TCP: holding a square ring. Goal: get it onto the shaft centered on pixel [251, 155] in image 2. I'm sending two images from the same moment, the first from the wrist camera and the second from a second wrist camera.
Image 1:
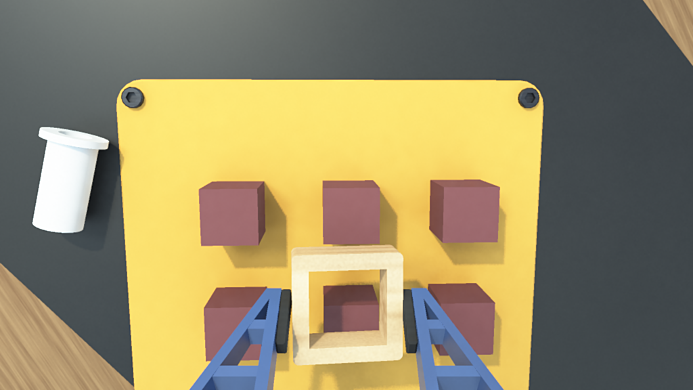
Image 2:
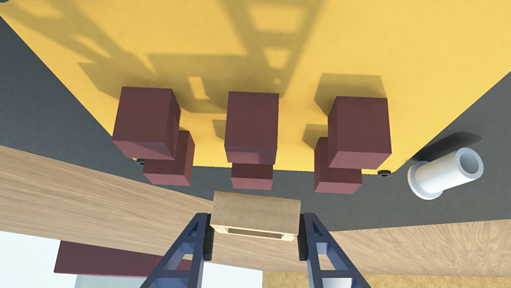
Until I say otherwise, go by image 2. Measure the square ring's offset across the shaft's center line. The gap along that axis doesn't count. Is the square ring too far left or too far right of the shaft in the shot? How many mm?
Right, 3.0 mm
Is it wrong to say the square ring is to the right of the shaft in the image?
No
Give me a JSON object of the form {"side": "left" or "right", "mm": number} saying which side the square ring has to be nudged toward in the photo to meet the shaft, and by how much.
{"side": "left", "mm": 3.0}
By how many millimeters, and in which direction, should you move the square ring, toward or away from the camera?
14.9 mm toward the camera
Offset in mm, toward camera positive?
-14.9 mm
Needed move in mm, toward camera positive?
14.9 mm
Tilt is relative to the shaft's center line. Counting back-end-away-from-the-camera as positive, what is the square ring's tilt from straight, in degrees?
3 degrees
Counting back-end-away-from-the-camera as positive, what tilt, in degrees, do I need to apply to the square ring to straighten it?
-3 degrees
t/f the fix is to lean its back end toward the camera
true
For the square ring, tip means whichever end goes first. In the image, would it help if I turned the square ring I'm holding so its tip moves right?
No
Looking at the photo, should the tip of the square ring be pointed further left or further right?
It should be pointed further left.
